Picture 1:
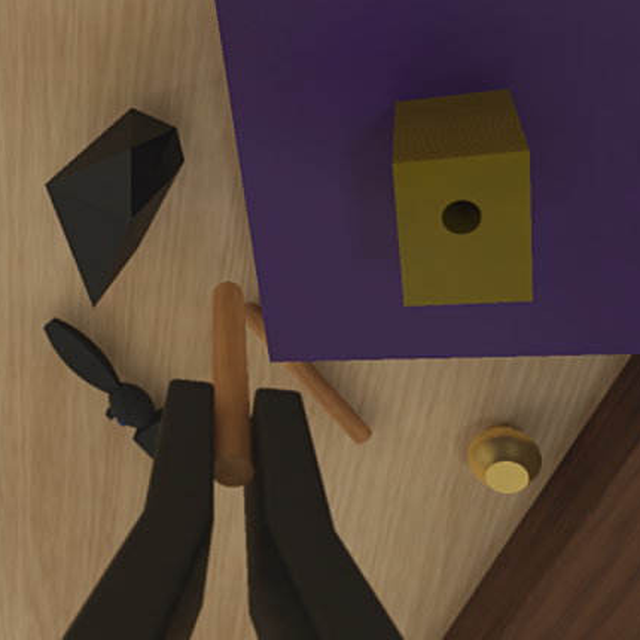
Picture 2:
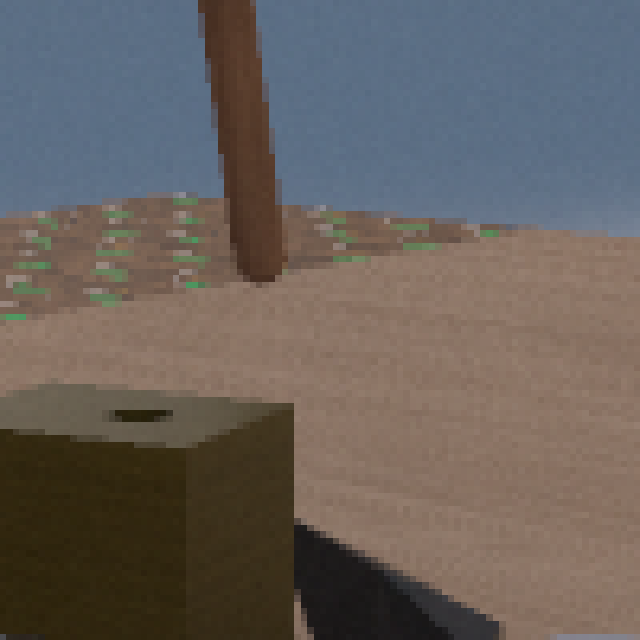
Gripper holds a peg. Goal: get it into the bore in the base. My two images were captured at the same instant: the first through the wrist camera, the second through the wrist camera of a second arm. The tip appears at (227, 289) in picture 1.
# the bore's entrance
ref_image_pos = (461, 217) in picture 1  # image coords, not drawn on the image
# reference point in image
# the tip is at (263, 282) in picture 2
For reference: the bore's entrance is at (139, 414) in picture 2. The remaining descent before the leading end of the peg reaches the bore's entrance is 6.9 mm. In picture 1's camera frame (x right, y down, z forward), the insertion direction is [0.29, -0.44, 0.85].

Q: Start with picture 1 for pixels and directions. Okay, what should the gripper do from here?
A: Tilt the peg's tail end 10.4 deg left, pivoting on its tip. Shift the peg 42.0 mm right and 19.5 mm towards the camera. Then slide it straight in.
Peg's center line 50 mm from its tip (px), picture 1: (231, 443)
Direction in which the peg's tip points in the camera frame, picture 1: [0.11, -0.46, 0.88]
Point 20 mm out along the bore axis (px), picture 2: (135, 222)
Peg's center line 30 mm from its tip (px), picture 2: (230, 35)
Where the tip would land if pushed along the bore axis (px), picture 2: (264, 338)
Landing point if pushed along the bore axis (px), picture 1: (233, 274)
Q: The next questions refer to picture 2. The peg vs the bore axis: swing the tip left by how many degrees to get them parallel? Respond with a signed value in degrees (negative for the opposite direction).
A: 7.0
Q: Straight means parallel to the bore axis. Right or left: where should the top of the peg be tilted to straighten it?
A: right
